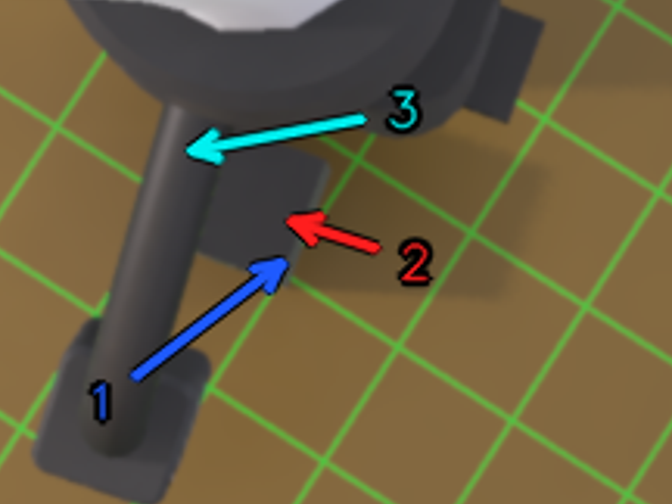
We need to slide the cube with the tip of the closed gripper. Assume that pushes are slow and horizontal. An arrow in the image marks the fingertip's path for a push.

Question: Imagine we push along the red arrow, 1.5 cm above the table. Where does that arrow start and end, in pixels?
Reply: From (375, 248) to (293, 221)

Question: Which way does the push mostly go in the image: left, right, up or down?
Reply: left

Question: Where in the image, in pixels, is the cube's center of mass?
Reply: (245, 203)

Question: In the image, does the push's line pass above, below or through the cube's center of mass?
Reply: Through it

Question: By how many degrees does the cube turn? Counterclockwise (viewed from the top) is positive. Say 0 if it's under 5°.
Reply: 0
